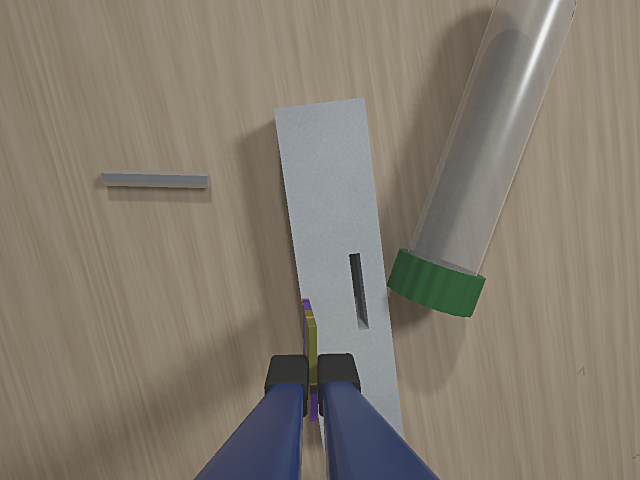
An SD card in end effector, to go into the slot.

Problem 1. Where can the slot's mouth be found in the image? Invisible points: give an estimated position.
(359, 292)
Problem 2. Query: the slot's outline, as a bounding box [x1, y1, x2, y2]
[348, 252, 369, 330]
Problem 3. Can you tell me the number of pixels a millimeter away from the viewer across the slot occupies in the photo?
3.0
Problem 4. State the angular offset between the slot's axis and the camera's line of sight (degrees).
16°
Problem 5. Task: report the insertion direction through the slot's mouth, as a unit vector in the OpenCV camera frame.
[-0.05, -0.14, 0.99]
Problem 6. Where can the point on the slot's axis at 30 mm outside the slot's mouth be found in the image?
(373, 322)
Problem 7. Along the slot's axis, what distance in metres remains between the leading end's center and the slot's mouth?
0.0027 m
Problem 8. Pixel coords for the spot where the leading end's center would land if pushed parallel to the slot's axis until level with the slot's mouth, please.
(306, 332)
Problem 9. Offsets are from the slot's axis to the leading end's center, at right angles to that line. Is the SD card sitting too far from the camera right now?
Yes
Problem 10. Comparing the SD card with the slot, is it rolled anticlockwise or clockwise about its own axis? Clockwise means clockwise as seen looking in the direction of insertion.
Clockwise
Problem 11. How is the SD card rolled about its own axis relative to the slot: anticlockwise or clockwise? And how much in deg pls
Clockwise, 7°
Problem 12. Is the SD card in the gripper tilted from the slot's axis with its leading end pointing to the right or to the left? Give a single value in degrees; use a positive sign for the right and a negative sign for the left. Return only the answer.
-4
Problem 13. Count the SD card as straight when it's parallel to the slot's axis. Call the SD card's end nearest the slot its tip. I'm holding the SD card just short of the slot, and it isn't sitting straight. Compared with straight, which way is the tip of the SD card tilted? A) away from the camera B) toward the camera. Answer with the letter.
A
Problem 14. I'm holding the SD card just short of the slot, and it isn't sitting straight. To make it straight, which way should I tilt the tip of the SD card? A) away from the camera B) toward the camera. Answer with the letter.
B
